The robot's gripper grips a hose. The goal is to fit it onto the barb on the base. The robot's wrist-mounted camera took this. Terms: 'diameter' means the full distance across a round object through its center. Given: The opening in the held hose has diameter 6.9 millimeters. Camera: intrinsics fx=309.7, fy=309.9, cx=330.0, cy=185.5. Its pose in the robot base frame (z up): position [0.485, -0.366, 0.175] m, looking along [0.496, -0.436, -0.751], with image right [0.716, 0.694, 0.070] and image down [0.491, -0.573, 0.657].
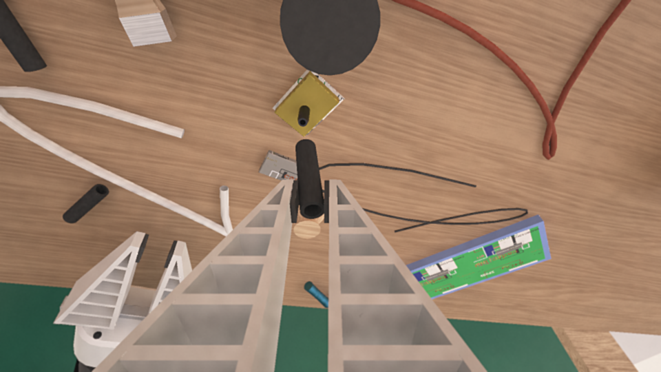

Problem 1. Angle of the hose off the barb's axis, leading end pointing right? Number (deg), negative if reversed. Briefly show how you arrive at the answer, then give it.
Leading end at (305, 147)
30 mm back along its center line: (310, 189)
If it were straight, that would be at (300, 184)
The difference has a component of 10.2 px right
At about 2.41 px/mm, that's 10.2 / 2.41 = 4.2 mm
Its back end leans asin(4.2 / 30) = 8° that way, so its leading end points left
=> -8

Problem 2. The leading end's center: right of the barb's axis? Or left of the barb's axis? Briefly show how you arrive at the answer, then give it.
Leading end at (305, 147), barb at (302, 122)
Gap along the axis ≈ 24.1 mm
Pushed straight on, it lands at (308, 125)
Its miss has a component of 5.9 px right
Scale that way ≈ 1.83 px/mm
Offset = 5.9 / 1.83 = 3.2 mm
=> Right

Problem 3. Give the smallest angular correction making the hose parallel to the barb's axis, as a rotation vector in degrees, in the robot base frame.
[1, -9, 0]

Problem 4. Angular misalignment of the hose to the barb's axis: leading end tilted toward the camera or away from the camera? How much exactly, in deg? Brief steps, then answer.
Leading end at (305, 147)
30 mm back along its center line: (310, 189)
If it were straight, that would be at (300, 184)
The difference has a component of 4.6 px away from the camera
At about 1.91 px/mm, that's 4.6 / 1.91 = 2.4 mm
Its back end leans asin(2.4 / 30) = 5° that way, so its leading end points toward the camera
=> Toward, 5°

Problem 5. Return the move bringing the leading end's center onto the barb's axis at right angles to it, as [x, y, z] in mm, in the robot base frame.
[-3.2, -0.9, -0.3]

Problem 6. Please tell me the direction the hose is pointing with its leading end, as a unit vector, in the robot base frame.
[-0.06, -0.01, -1.00]
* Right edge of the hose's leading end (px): (315, 147)
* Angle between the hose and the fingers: 11°
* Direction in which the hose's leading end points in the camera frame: [-0.12, -0.68, 0.72]
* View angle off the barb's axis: 26°
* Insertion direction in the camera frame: [0.00, -0.61, 0.80]
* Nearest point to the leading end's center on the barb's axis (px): (299, 144)
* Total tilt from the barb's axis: 9°
